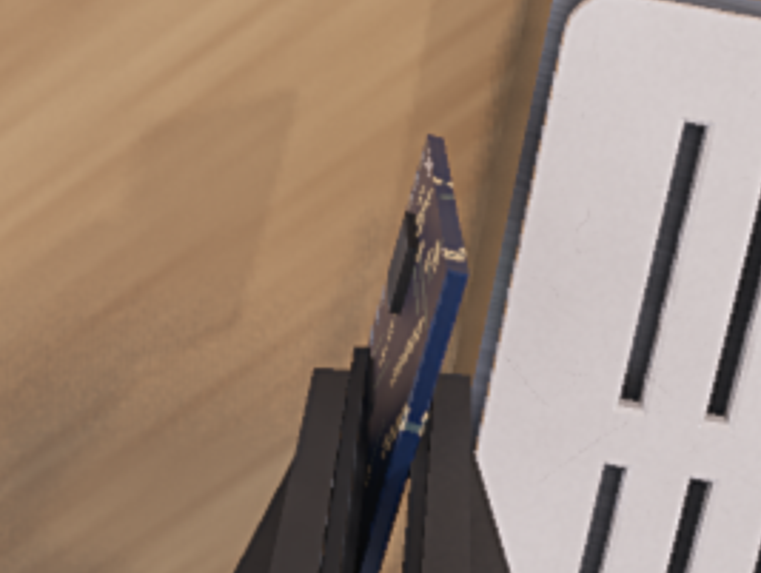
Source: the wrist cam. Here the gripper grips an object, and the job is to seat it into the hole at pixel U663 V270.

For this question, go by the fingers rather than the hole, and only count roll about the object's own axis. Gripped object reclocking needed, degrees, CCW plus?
+13.5°

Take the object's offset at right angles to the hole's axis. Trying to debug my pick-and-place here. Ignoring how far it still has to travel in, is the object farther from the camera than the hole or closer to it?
Closer

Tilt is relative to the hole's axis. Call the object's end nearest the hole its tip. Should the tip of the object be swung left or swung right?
It should be swung right.

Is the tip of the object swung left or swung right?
It's swung left.

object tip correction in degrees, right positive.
2.1

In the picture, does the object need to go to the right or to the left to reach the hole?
It needs to go to the right.

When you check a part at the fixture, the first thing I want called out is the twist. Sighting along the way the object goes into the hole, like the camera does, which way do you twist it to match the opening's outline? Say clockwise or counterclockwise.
counterclockwise

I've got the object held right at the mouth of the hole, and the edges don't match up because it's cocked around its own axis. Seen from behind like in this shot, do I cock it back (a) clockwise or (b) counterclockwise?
b
